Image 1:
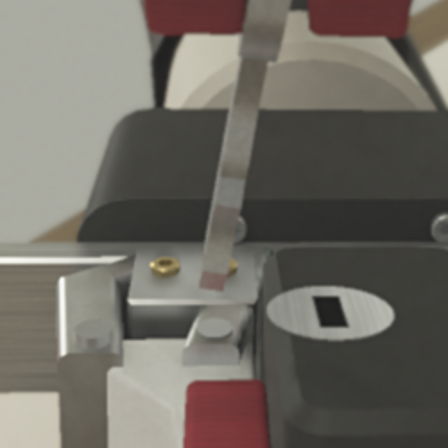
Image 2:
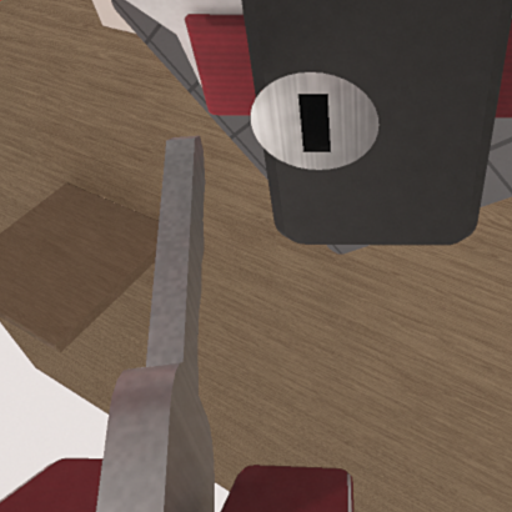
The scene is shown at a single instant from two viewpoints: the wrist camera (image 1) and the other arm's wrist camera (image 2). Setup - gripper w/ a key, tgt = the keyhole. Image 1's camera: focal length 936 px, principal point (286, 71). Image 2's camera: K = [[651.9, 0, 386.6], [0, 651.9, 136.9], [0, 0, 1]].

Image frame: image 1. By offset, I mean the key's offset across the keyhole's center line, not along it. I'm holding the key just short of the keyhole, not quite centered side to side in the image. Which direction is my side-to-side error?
Leftward.
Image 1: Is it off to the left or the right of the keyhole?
left
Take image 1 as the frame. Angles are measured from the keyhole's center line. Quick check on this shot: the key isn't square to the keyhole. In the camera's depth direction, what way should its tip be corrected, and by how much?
Toward the camera, 5°
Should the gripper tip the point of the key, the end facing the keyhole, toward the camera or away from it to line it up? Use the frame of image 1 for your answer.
Toward the camera
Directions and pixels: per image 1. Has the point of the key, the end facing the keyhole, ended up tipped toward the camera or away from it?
Away from it
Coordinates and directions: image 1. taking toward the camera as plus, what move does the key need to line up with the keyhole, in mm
-1.1 mm
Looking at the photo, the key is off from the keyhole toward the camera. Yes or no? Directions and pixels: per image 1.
Yes
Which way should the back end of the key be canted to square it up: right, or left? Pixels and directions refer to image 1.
It should be canted left.
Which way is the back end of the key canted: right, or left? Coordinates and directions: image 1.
It's canted right.
